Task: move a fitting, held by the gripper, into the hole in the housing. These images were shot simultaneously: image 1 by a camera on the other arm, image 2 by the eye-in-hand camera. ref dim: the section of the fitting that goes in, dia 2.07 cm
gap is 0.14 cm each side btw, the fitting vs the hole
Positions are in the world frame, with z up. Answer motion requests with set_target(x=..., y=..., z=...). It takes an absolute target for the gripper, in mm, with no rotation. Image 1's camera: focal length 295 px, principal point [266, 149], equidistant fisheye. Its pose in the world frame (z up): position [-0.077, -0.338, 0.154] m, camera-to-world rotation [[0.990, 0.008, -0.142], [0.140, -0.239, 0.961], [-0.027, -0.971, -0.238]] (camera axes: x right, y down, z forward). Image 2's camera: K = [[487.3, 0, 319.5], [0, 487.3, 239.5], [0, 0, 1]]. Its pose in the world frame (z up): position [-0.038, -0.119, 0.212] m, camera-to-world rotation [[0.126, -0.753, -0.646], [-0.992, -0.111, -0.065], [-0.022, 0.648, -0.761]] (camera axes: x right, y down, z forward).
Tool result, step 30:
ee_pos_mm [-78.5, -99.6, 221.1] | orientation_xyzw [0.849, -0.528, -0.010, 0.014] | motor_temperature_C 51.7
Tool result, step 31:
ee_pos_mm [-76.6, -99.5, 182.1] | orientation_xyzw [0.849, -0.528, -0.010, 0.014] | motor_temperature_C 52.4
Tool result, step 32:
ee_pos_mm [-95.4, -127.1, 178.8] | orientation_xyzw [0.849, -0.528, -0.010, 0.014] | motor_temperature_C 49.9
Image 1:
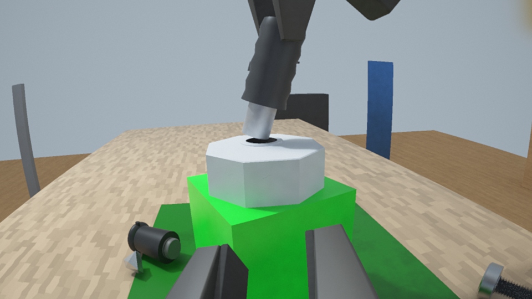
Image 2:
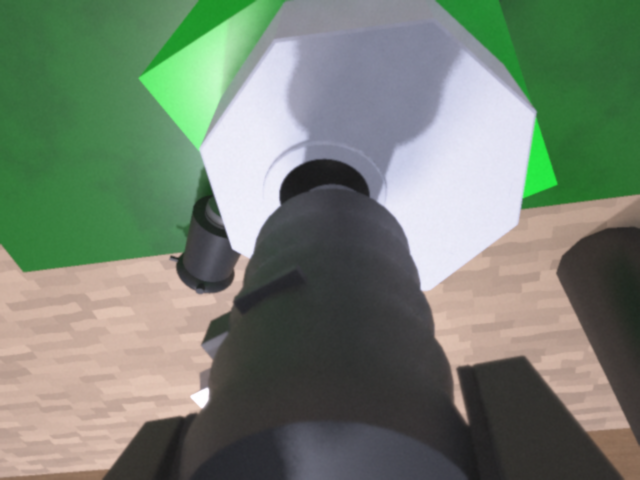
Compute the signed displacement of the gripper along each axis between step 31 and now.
[-18.8, -27.6, -3.3]
